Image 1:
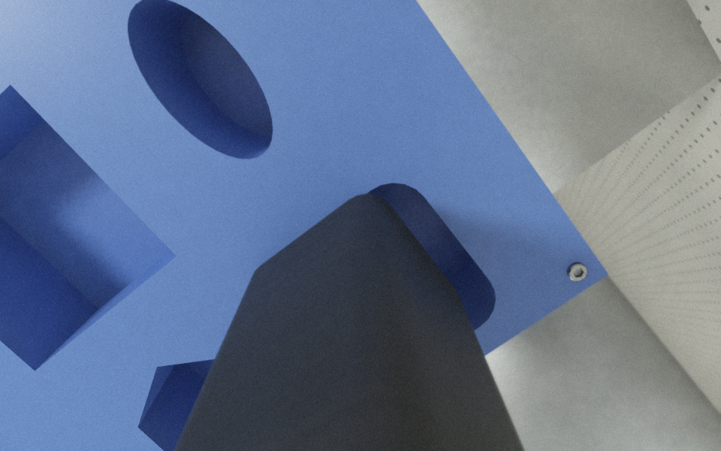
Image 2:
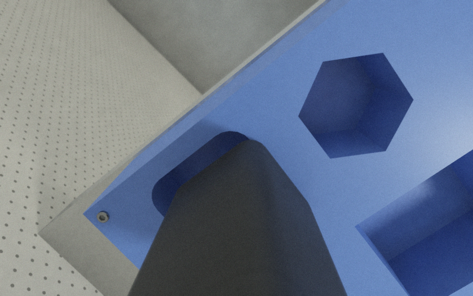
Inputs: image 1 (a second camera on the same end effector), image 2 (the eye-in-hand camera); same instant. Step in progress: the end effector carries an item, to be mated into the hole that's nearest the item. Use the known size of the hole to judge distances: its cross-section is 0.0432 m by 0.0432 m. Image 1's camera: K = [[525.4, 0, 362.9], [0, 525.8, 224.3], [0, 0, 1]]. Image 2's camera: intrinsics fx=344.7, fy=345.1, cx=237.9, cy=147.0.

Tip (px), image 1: (356, 295)
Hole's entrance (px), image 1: (383, 293)
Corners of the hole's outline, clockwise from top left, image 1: (254, 280), (400, 167), (509, 306), (368, 402)
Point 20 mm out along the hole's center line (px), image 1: (387, 336)
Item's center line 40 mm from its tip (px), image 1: (356, 405)
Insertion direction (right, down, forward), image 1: [-0.01, -0.30, 0.95]
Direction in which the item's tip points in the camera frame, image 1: [-0.02, -0.32, 0.95]
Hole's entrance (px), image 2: (225, 202)
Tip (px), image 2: (243, 205)
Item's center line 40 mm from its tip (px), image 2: (242, 275)
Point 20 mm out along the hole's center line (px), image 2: (222, 231)
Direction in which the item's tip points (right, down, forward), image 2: [0.02, -0.28, 0.96]
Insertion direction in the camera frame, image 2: [0.01, -0.29, 0.96]
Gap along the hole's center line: 1.7 mm
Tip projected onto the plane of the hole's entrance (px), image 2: (243, 203)
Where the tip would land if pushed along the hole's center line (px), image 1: (356, 292)
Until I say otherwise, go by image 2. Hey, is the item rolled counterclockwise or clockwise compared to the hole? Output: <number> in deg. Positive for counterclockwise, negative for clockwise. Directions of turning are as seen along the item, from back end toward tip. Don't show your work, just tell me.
-1
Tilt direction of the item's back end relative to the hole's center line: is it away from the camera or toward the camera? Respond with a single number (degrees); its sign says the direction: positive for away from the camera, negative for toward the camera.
-1
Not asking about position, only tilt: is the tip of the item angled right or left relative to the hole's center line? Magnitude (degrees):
Right, 1°
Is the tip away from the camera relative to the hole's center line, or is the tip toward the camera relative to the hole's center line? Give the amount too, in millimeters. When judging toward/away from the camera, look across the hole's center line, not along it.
Away, 0.1 mm
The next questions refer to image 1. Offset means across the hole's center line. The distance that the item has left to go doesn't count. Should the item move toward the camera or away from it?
away
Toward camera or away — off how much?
0.6 mm toward the camera.
